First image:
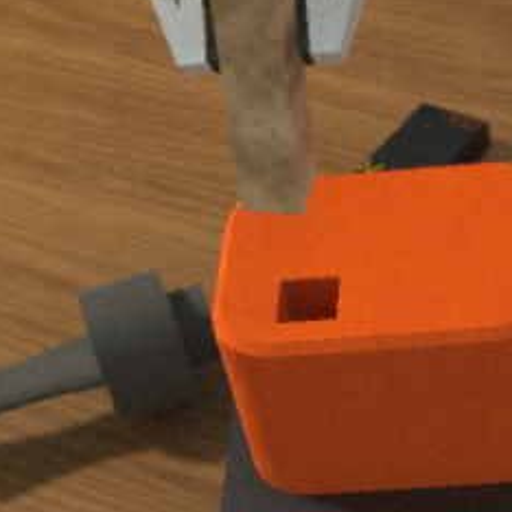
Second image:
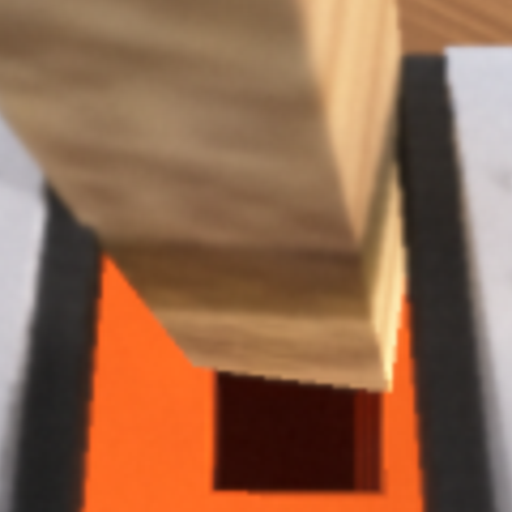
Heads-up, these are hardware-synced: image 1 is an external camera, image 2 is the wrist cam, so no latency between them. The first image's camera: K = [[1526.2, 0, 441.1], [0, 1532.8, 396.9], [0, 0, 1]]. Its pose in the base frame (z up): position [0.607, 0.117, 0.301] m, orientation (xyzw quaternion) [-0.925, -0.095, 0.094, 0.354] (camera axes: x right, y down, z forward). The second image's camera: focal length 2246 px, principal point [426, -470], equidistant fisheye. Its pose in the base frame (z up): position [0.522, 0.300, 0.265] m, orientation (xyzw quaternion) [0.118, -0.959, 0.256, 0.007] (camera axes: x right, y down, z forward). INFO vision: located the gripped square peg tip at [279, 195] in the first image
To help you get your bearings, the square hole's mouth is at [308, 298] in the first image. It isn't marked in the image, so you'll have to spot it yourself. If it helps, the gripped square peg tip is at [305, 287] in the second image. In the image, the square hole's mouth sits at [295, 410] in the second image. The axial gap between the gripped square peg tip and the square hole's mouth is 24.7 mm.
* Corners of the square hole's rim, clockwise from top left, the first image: [281, 280], [340, 276], [336, 317], [276, 322]
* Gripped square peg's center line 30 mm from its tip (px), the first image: [258, 25]
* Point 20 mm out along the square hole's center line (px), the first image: [286, 205]
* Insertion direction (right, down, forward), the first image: [0.11, 0.67, 0.73]
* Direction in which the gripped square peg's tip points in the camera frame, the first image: [0.02, 0.67, 0.74]
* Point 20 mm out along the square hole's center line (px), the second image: [302, 362]
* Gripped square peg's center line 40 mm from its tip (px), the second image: [223, 64]
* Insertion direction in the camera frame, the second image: [-0.07, 0.49, 0.87]
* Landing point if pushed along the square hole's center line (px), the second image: [295, 358]
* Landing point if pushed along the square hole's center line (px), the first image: [307, 312]
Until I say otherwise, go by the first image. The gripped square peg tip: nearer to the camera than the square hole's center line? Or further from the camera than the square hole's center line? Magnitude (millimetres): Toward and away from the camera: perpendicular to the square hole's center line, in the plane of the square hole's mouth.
Nearer, 3.0 mm
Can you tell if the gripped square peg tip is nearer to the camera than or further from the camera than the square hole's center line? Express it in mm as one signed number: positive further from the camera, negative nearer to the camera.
-3.0
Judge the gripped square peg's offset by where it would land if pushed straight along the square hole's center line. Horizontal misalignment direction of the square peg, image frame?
left
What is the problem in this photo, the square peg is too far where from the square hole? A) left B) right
A
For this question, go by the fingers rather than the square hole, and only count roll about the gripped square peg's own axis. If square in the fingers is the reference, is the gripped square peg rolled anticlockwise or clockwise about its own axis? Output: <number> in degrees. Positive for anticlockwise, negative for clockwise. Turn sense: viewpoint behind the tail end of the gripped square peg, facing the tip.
-7.7
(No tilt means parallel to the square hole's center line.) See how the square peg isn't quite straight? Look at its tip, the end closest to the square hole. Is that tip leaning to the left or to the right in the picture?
Left
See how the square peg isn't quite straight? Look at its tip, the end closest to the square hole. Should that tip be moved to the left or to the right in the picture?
Right
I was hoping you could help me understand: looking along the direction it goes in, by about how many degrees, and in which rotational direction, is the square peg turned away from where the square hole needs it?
7.7° clockwise
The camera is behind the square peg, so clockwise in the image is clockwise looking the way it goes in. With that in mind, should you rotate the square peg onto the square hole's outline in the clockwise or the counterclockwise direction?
Rotate it in the counterclockwise direction.
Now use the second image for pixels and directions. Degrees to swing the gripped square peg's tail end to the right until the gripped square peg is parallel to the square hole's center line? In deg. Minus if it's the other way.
5.0
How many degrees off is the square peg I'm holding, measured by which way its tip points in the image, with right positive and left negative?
5.0°
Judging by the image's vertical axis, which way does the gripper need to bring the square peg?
Down
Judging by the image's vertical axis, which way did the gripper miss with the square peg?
Up
